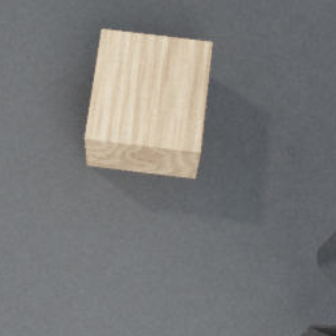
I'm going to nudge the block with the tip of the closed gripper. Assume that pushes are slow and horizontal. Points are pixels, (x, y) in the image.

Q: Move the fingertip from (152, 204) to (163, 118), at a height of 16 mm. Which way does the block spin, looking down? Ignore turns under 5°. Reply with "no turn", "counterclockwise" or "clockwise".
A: counterclockwise
